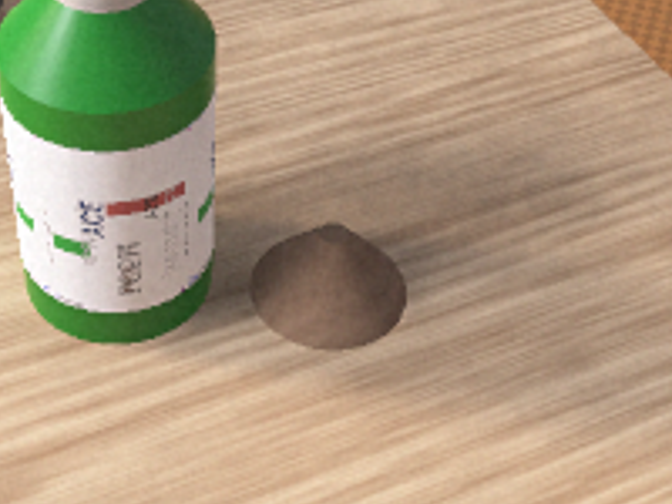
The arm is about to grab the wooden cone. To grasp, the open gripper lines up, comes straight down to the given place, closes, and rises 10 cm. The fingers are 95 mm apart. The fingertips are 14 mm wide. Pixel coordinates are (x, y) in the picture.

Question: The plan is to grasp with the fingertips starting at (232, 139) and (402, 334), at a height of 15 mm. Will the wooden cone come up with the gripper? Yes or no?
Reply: No
